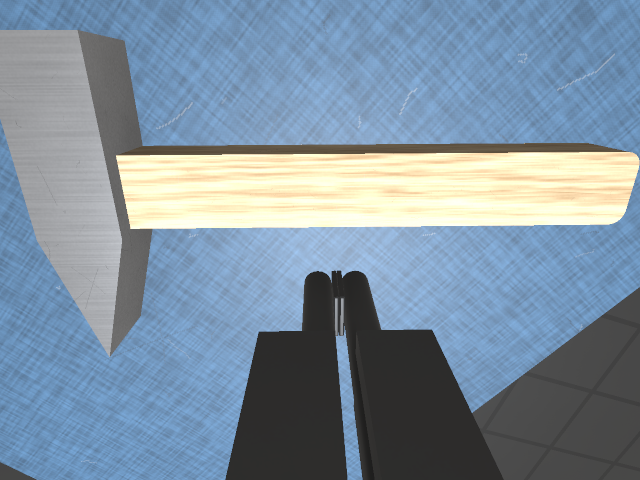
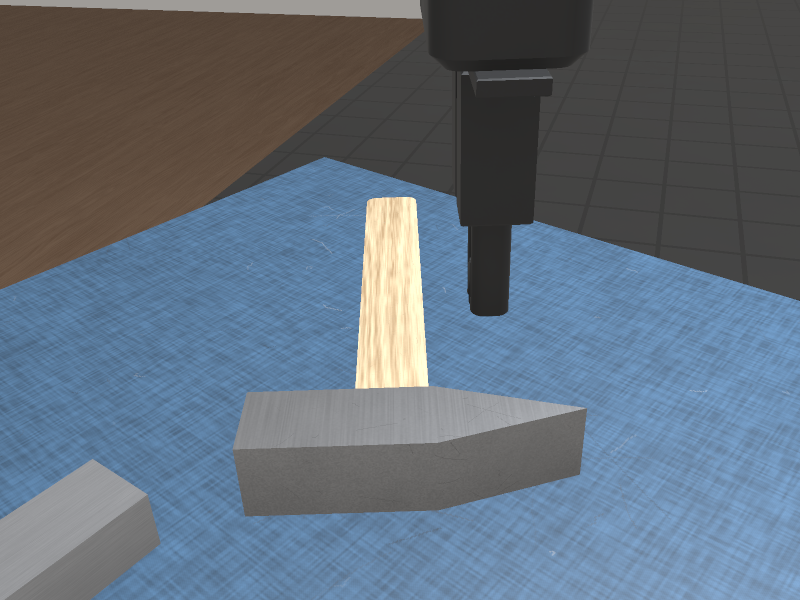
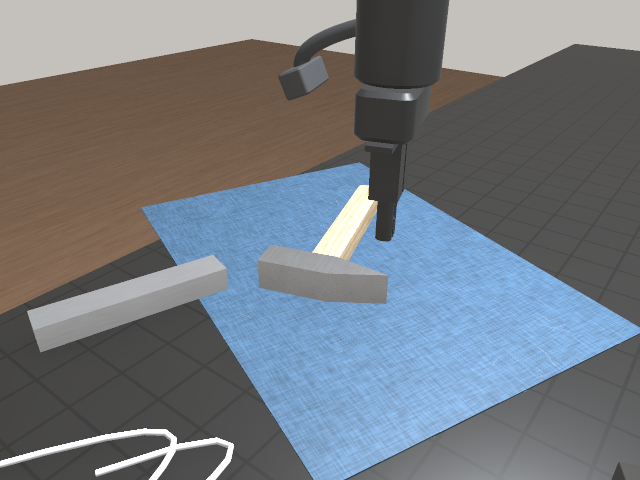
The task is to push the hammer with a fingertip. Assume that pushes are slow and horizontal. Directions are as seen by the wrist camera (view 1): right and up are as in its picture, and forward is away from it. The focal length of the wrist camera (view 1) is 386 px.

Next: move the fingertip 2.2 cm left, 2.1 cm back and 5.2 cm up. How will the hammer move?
It slides, and turns counterclockwise by about 30° (seen from above).

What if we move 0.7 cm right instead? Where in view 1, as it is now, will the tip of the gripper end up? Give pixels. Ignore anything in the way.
[354, 288]

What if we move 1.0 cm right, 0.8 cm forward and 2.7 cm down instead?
[358, 349]

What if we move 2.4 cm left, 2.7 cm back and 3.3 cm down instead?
[268, 396]

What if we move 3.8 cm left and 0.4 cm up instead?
[241, 279]
